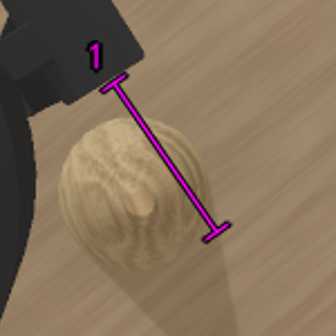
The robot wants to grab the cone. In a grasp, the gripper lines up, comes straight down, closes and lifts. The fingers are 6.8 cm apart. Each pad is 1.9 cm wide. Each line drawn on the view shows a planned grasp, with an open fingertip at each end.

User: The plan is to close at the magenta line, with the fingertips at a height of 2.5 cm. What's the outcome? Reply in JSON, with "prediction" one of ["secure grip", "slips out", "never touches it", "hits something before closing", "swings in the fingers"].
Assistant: {"prediction": "slips out"}
